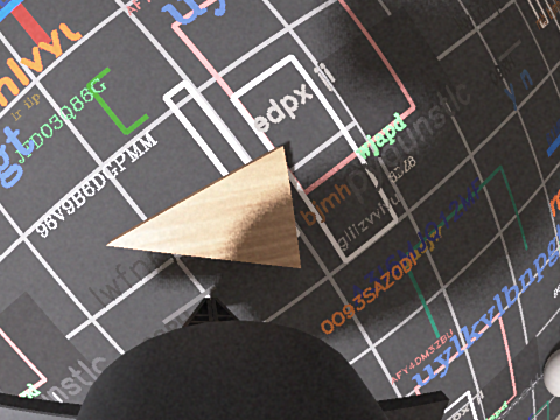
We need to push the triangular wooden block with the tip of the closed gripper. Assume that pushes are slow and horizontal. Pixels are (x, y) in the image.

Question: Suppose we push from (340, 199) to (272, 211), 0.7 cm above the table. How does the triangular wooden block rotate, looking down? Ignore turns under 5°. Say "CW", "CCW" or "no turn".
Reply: no turn
